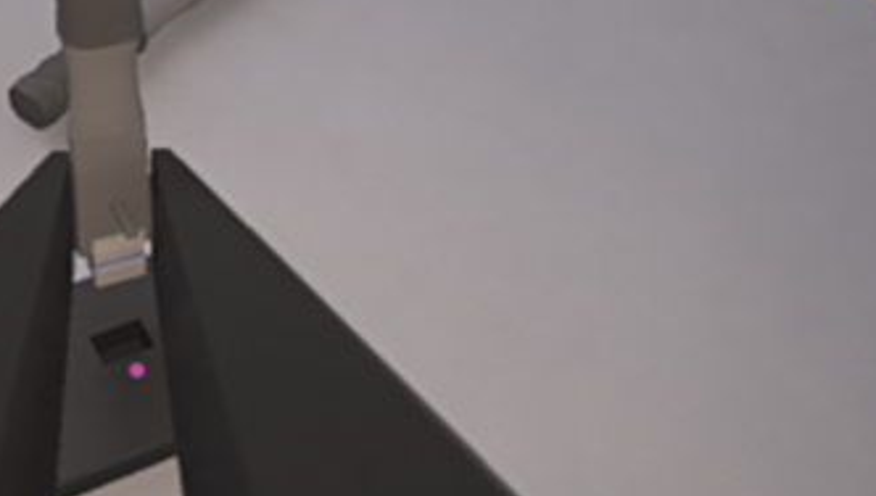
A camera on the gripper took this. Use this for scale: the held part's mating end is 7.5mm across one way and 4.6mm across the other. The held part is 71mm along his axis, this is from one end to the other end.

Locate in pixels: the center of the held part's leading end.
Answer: (116, 270)
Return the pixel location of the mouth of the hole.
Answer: (121, 341)
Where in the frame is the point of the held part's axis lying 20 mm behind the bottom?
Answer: (109, 165)
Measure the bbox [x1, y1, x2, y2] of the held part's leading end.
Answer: [87, 253, 145, 287]
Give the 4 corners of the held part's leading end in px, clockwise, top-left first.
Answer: (87, 266), (134, 253), (145, 274), (97, 287)
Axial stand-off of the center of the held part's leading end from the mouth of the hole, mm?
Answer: 9.4 mm
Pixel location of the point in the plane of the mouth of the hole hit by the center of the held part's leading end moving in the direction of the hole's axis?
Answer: (117, 305)
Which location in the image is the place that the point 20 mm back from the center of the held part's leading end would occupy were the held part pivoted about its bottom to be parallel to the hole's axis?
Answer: (113, 182)
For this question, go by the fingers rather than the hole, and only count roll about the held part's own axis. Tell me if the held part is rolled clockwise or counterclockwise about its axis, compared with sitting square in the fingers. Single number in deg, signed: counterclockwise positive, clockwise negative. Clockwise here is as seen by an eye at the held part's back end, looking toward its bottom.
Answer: 18.3
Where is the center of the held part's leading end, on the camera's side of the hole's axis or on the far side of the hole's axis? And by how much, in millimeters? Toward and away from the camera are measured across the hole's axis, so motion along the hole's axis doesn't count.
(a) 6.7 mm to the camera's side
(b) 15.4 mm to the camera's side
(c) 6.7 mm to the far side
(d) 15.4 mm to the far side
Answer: c
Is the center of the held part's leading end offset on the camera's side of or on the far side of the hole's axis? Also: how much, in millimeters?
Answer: 6.7 mm to the far side
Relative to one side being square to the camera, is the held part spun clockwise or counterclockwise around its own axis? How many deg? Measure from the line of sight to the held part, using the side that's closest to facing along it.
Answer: 16.6 deg counterclockwise
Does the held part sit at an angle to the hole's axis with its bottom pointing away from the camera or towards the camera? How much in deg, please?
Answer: 9.3 deg towards
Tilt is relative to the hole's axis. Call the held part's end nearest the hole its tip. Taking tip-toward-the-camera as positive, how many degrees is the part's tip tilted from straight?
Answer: 9.3 degrees
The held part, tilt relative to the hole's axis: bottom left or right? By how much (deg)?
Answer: 1.4 deg right
